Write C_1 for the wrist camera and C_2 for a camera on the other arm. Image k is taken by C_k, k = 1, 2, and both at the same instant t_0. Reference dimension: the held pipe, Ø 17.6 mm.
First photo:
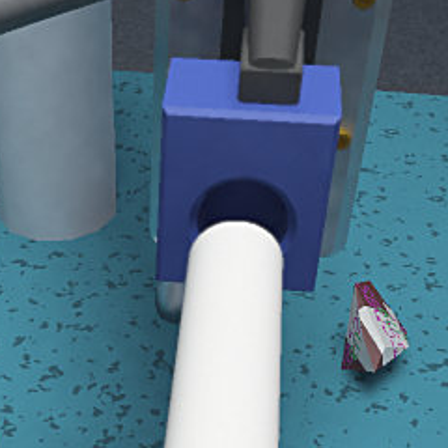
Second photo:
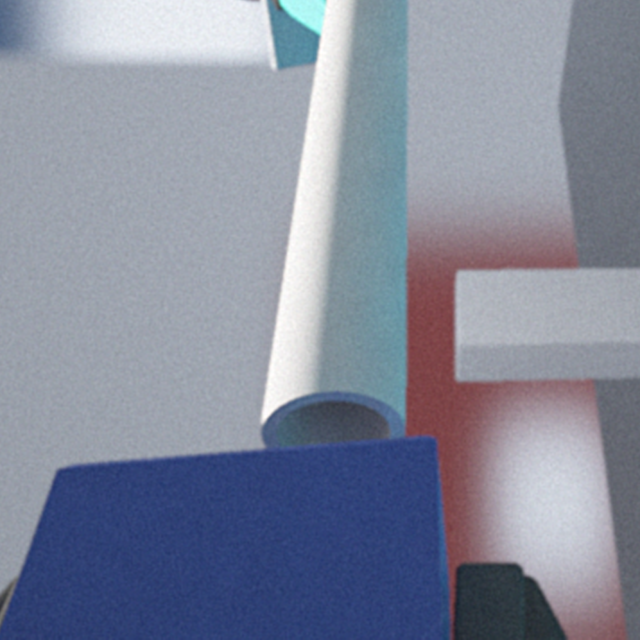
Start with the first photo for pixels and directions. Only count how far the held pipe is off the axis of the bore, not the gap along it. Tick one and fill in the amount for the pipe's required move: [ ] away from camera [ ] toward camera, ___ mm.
Toward camera, 1.7 mm
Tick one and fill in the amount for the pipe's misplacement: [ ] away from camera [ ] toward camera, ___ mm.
Away from camera, 1.7 mm
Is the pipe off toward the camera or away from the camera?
away from the camera
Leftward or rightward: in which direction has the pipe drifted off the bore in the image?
Leftward
